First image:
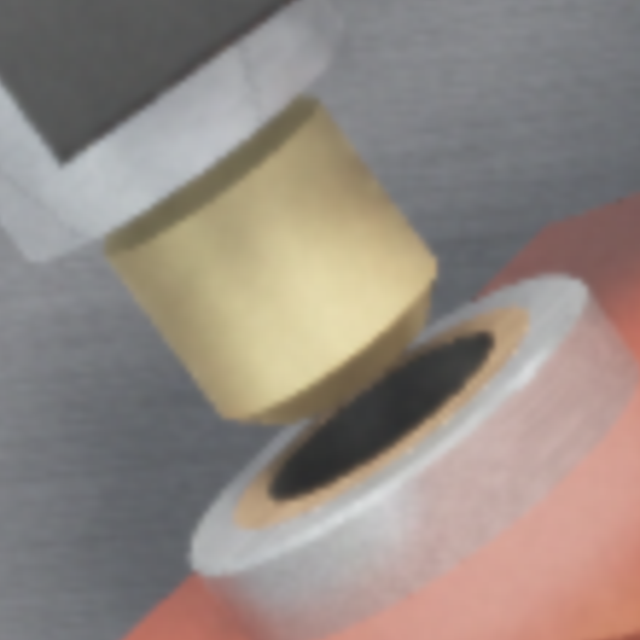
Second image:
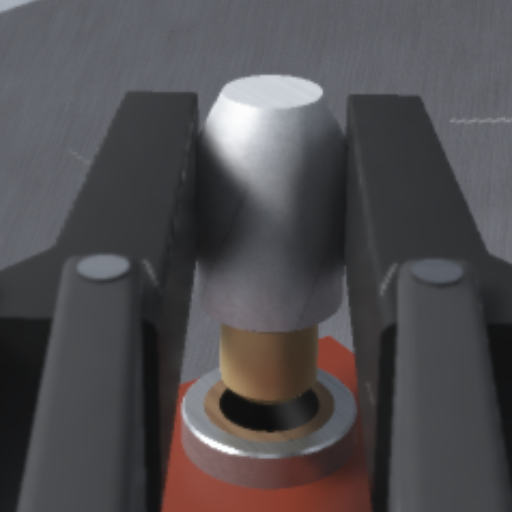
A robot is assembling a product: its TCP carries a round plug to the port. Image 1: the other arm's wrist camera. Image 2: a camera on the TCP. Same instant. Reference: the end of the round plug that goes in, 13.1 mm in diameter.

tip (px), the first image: (351, 369)
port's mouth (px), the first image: (381, 417)
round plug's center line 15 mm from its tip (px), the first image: (175, 127)
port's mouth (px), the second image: (269, 403)
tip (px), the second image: (269, 385)
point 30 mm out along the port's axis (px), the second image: (271, 205)
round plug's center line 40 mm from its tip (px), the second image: (272, 112)
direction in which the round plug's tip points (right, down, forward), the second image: [-0.01, 0.94, 0.35]
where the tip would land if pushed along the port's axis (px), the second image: (268, 404)
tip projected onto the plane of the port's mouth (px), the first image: (384, 415)
